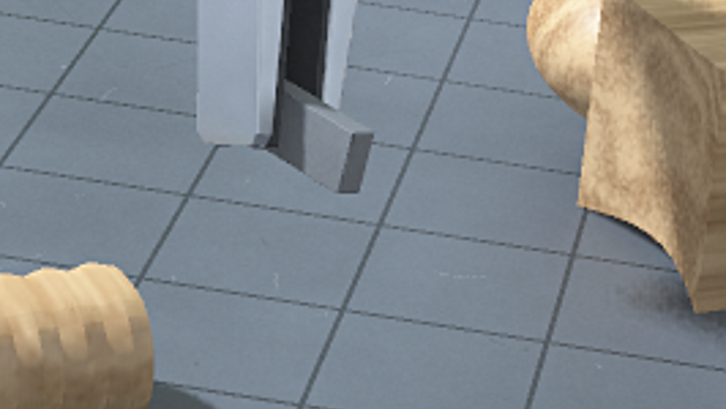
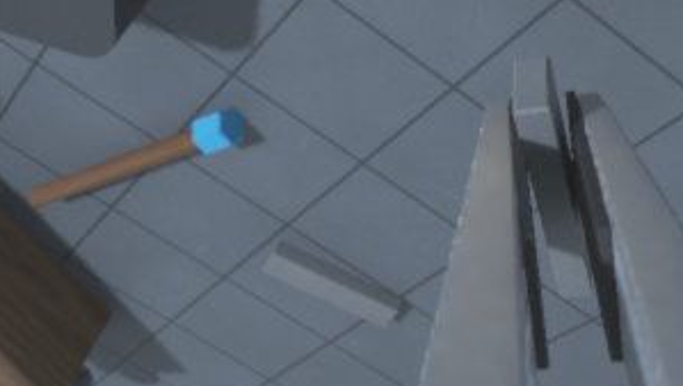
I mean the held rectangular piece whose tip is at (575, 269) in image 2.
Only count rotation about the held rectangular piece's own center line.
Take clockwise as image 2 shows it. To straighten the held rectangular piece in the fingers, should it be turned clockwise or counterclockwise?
counterclockwise
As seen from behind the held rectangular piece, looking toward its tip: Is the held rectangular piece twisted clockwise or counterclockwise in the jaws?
clockwise
